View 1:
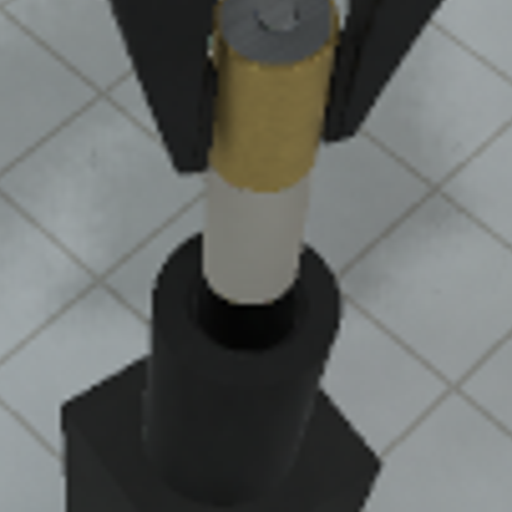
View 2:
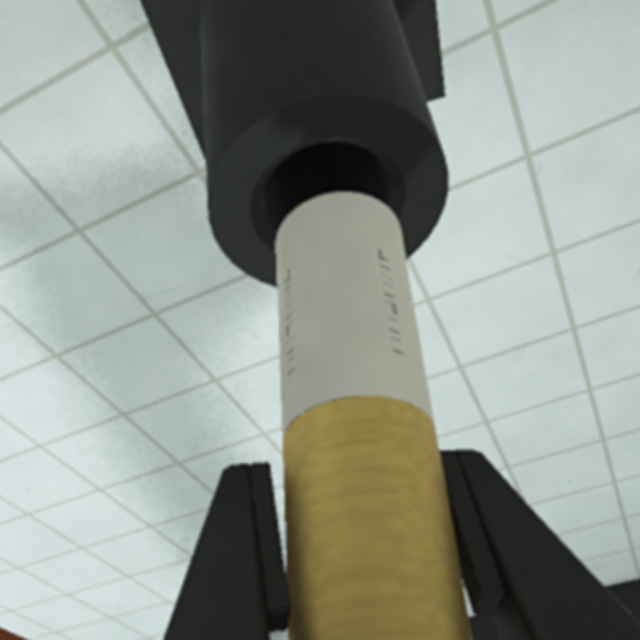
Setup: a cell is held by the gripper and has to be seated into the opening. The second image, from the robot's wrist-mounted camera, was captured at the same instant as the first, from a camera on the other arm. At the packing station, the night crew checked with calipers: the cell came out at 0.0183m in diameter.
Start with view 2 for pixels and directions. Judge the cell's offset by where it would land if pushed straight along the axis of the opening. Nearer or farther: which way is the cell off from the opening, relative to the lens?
Nearer
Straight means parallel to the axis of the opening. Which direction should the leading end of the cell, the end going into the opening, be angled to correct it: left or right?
left
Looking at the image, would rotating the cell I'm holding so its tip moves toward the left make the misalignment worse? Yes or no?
No
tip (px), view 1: (250, 264)
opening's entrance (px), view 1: (247, 303)
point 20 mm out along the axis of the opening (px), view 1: (258, 245)
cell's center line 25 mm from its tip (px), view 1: (258, 185)
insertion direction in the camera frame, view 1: [0.00, 0.35, 0.94]
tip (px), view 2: (337, 241)
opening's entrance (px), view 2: (327, 205)
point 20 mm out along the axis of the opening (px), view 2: (343, 296)
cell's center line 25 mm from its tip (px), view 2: (351, 372)
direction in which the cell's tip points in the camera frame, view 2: [0.00, -0.81, 0.59]
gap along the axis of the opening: 11 mm
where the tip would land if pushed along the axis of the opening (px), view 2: (329, 195)
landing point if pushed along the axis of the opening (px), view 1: (244, 294)
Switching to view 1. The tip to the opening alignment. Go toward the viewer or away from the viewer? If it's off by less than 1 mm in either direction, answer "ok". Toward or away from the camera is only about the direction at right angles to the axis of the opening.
toward
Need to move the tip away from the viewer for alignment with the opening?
no
